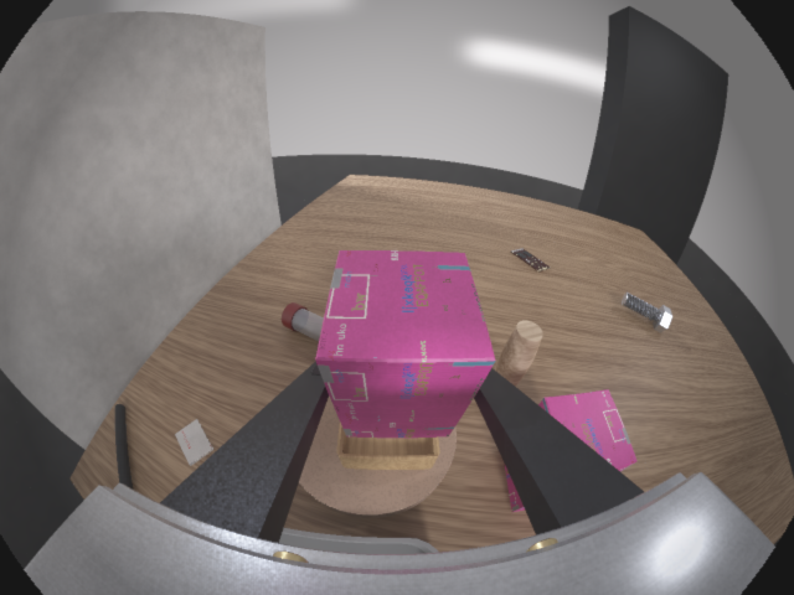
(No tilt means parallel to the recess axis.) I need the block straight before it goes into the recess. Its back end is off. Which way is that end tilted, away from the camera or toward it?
Toward the camera.
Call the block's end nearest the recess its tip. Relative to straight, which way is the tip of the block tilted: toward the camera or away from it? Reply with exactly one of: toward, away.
away
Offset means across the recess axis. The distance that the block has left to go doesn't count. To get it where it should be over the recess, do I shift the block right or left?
left
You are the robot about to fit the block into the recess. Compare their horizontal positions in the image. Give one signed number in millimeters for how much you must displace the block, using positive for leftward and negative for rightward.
+4.1 mm
